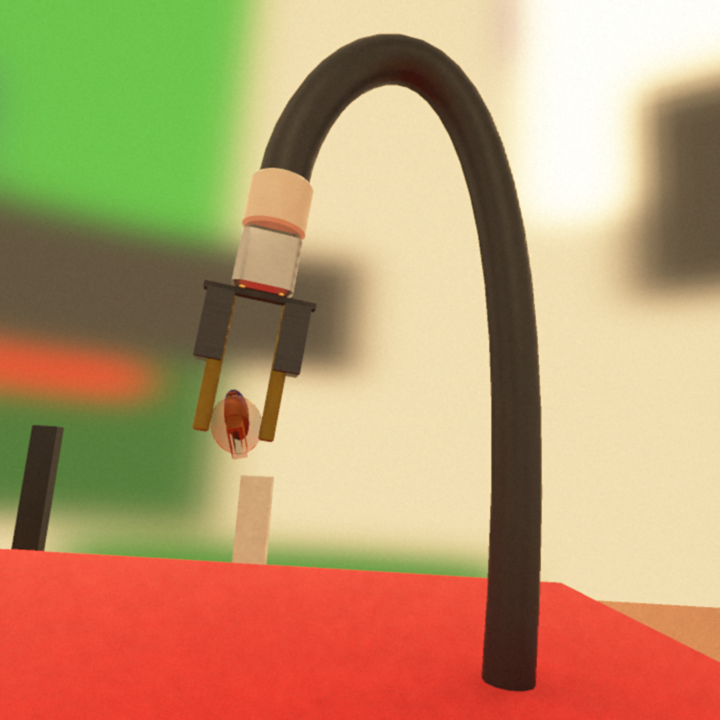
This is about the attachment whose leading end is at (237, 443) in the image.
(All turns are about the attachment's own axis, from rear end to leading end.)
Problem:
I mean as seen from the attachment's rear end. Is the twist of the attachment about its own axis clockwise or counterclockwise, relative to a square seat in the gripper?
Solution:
clockwise
